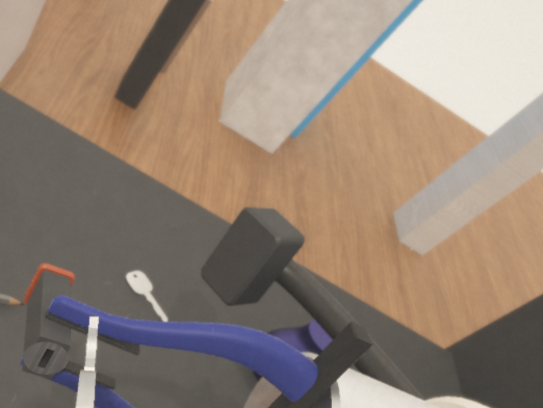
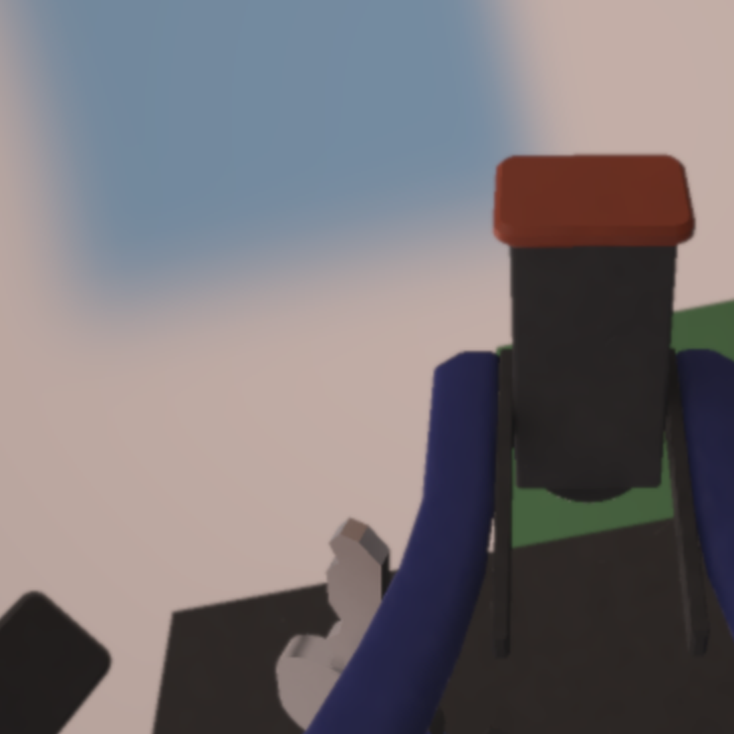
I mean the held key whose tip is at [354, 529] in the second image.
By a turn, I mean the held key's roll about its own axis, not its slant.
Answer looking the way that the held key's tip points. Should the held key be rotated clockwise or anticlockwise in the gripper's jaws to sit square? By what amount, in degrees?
0.3 degrees anticlockwise
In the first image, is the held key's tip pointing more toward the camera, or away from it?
Away
